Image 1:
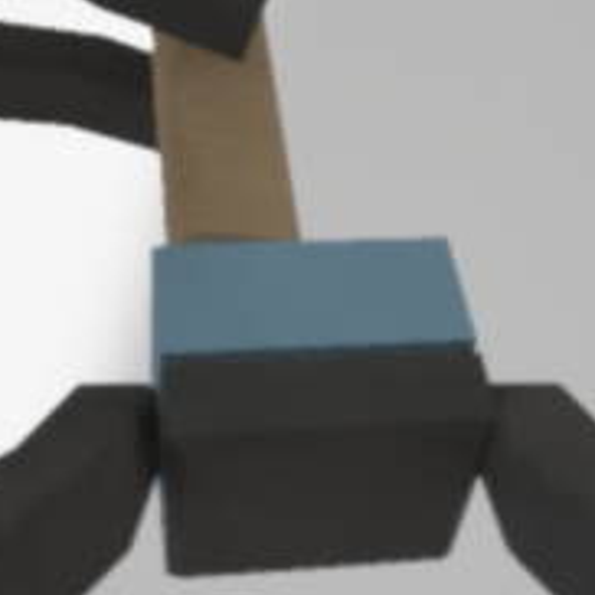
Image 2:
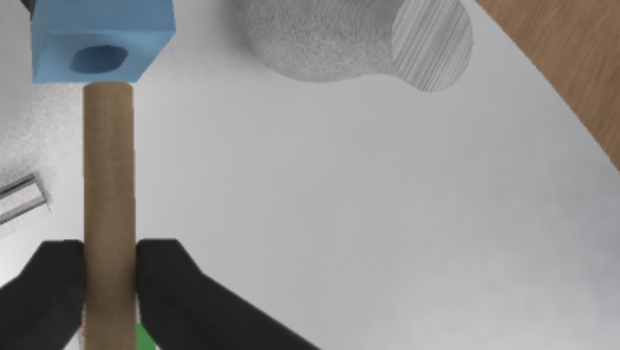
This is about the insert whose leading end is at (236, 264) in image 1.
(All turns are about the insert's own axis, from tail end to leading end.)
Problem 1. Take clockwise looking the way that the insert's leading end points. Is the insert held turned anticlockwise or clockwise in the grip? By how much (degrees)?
Anticlockwise, 2 deg
